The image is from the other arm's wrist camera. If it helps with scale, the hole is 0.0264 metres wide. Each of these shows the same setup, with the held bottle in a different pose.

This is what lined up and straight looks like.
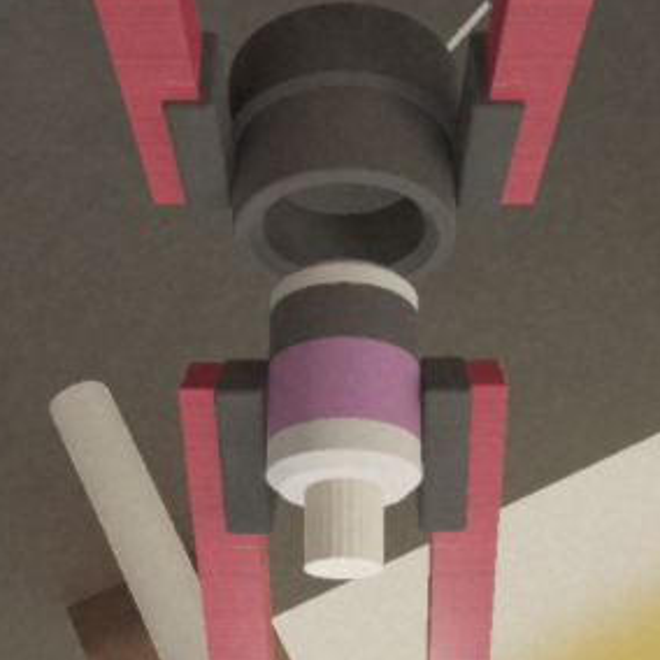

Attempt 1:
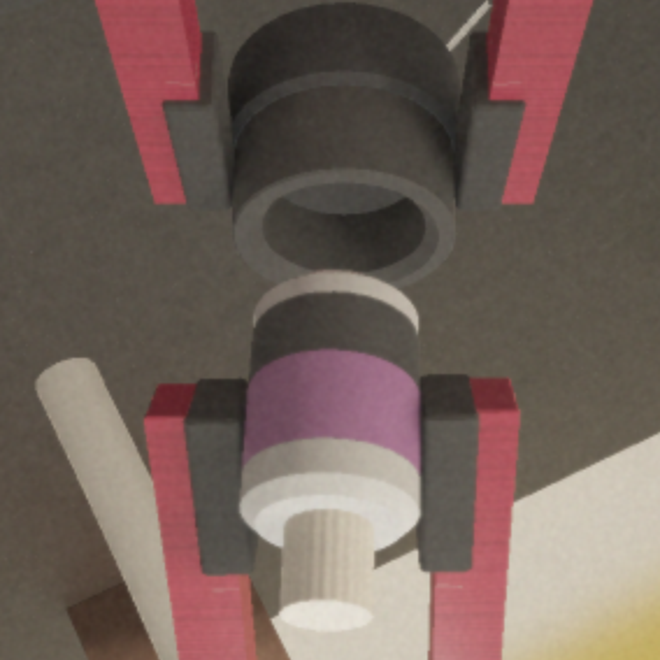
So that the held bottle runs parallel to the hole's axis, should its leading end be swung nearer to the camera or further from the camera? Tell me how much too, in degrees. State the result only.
nearer, 7 degrees
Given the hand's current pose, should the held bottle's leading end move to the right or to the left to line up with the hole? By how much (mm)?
right, 1.1 mm

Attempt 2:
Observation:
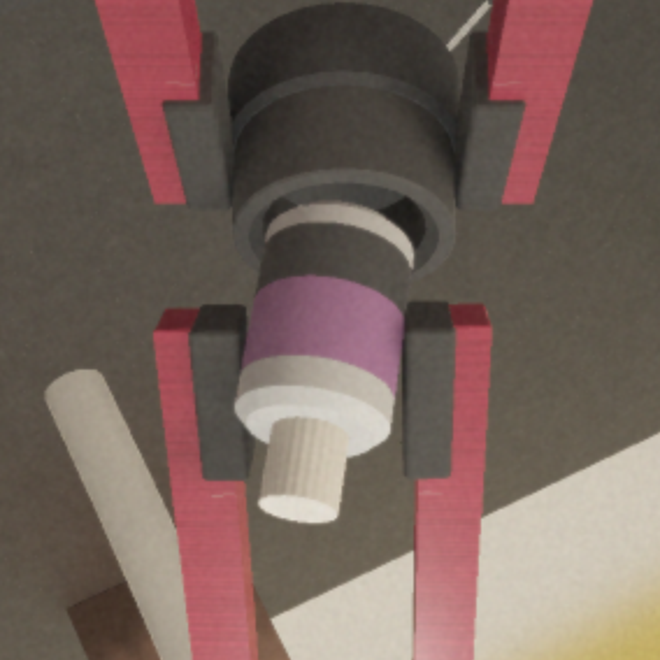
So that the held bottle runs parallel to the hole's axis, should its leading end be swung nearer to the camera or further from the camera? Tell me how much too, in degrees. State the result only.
0 degrees
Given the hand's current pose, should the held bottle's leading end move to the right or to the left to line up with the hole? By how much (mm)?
right, 0.4 mm

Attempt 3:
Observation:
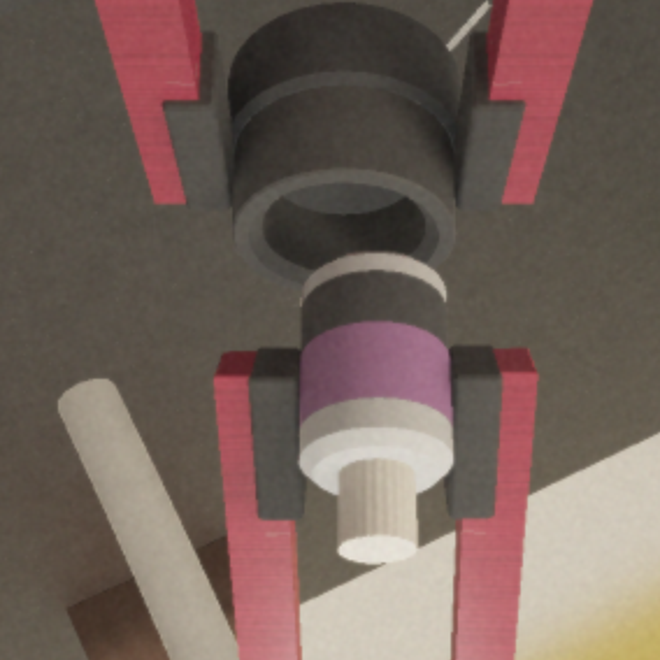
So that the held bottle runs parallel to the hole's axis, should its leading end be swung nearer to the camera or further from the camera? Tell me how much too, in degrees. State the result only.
nearer, 4 degrees
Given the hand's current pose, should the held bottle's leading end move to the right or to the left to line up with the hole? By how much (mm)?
left, 4.7 mm

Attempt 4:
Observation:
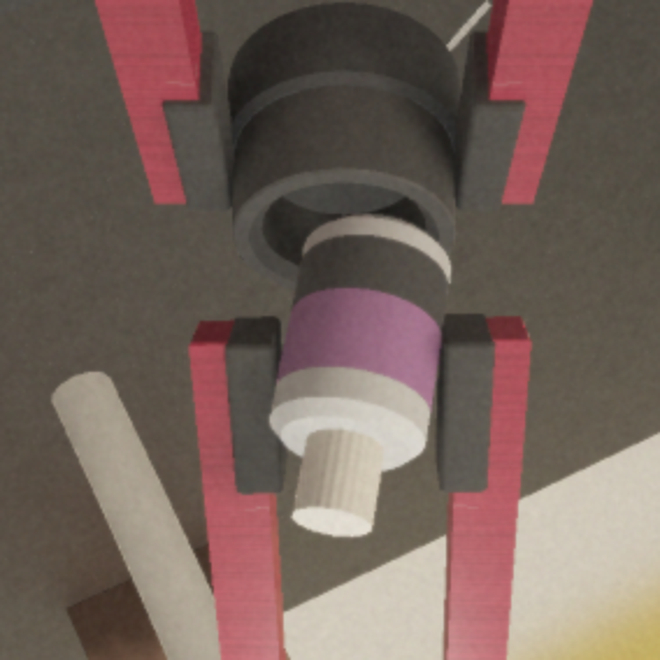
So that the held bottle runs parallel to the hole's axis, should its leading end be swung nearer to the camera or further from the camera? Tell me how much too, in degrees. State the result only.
nearer, 2 degrees
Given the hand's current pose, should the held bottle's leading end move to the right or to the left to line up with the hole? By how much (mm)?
left, 5.5 mm
